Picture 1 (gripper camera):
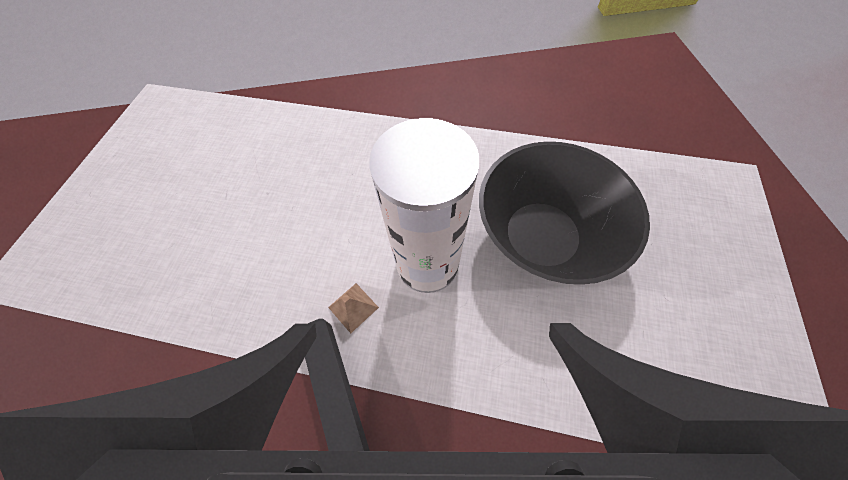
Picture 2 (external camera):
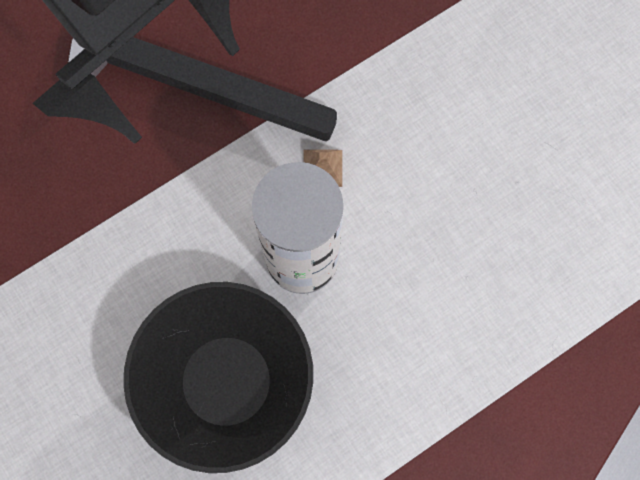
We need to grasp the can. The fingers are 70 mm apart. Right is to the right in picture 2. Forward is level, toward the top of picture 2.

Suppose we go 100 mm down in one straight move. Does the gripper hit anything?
No.
